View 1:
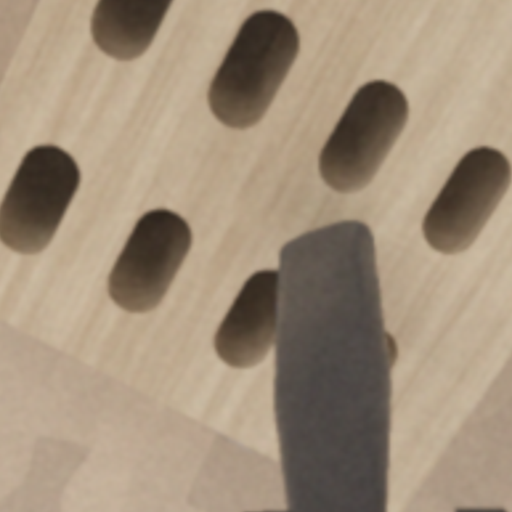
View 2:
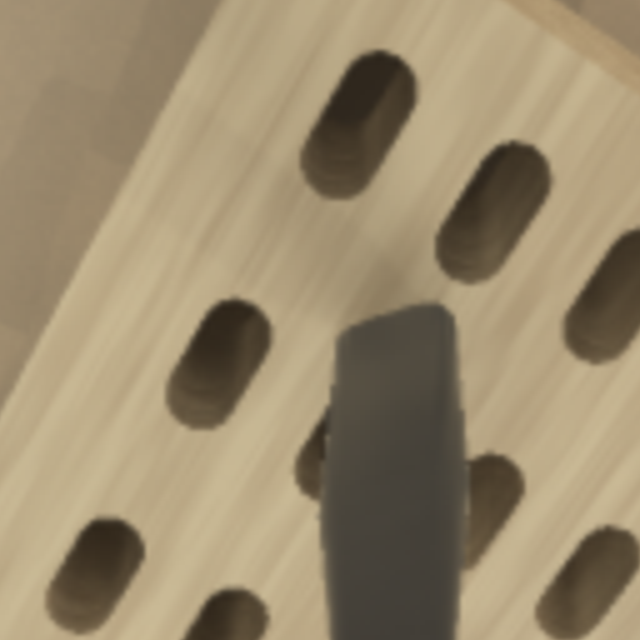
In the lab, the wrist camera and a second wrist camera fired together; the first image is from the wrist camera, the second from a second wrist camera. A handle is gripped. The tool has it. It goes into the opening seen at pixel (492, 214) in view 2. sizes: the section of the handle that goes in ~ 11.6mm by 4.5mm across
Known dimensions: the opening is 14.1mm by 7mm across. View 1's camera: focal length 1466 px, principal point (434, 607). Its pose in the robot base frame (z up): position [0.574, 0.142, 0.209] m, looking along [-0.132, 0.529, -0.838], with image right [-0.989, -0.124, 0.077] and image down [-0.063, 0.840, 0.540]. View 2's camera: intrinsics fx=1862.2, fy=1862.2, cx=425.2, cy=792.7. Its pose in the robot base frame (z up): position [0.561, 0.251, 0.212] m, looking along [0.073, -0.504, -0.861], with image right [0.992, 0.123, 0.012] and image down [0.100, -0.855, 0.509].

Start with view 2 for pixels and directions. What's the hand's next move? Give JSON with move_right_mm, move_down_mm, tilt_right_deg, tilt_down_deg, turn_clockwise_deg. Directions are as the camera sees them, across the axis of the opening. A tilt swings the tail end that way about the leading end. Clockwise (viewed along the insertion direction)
{"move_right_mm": 9.0, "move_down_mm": -10.3, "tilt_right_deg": 0, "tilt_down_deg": 0, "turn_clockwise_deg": -41}
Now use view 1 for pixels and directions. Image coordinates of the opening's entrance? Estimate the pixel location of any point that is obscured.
(255, 320)
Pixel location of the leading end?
(325, 237)
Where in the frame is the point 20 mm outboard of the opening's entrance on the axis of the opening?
(251, 386)
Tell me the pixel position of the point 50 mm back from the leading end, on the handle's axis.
(333, 416)
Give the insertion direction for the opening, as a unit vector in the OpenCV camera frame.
[-0.08, -0.54, 0.84]
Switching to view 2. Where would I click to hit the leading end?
(395, 325)
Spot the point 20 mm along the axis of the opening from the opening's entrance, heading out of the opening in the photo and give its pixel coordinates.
(502, 272)
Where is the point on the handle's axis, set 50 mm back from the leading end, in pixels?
(394, 528)
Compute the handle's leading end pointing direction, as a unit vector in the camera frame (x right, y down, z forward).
[-0.01, -0.51, 0.86]
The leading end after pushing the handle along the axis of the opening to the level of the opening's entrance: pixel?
(395, 324)
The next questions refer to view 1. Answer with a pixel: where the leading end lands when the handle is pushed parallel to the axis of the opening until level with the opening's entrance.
(325, 237)
